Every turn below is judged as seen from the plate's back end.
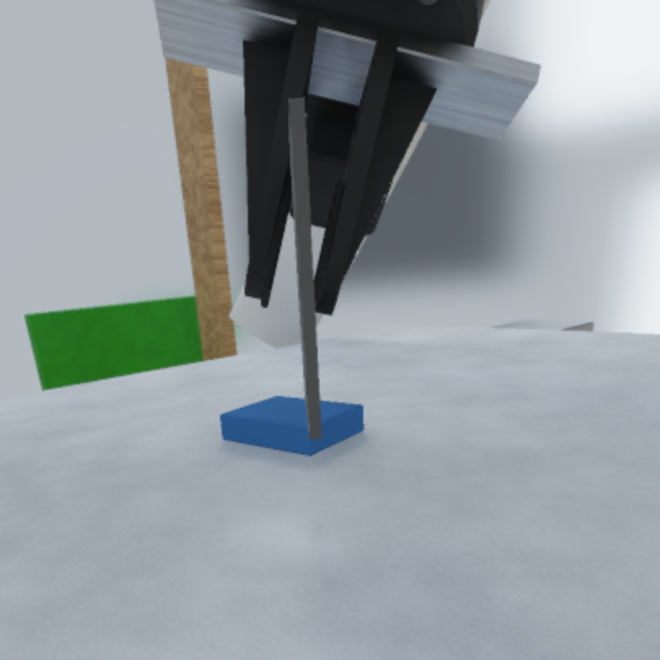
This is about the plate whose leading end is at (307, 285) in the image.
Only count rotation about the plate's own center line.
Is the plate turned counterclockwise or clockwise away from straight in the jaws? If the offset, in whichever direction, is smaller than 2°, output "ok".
clockwise
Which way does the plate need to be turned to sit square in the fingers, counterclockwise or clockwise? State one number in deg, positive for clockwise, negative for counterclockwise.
-17.0
